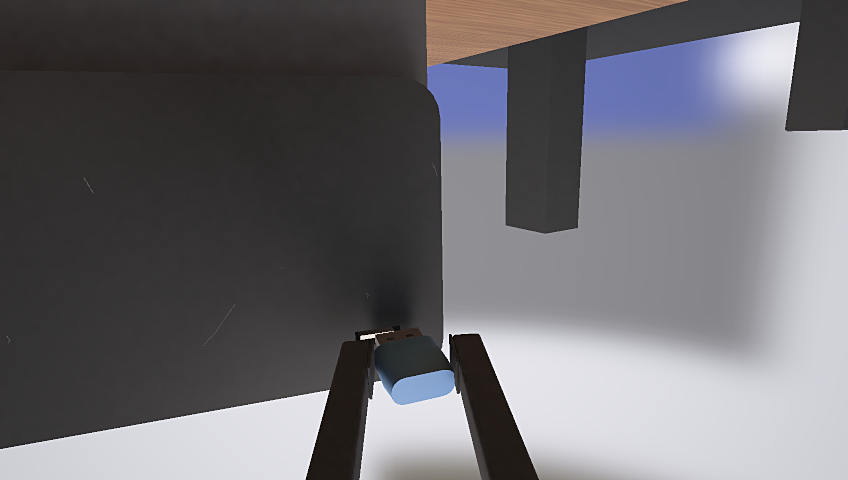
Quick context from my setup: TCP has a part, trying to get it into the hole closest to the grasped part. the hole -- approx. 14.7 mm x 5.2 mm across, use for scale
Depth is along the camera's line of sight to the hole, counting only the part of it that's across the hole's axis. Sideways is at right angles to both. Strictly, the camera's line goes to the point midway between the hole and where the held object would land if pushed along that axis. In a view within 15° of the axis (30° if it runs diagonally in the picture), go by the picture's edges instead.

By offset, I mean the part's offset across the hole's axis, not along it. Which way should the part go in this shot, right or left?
It should go left.

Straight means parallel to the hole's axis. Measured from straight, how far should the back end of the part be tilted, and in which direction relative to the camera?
6.5°, toward the camera

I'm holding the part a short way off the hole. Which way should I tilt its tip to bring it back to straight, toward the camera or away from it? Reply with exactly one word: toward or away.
away
